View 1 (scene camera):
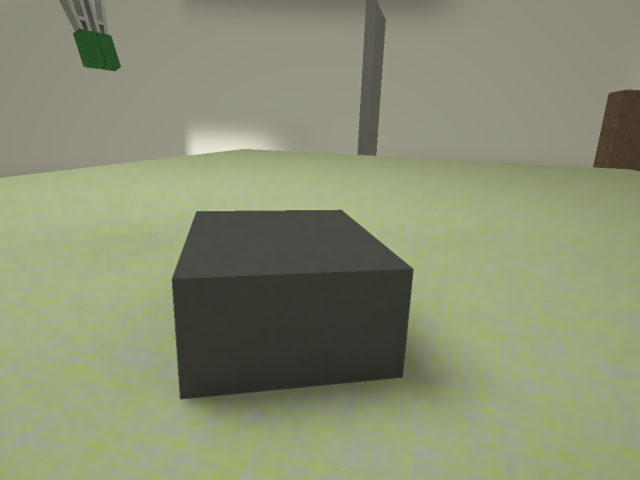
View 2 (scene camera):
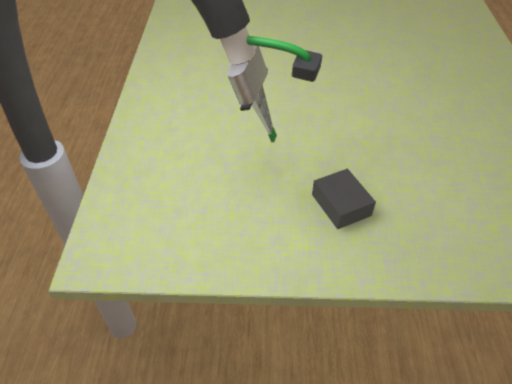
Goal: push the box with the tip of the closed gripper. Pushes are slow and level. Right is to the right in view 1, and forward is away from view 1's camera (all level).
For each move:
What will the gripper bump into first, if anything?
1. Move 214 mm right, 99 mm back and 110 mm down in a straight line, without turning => The box
